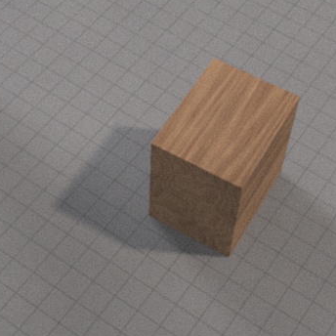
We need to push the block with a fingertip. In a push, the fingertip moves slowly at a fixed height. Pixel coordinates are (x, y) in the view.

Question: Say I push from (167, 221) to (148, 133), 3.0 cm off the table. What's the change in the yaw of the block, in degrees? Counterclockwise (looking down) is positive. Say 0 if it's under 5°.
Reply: -38
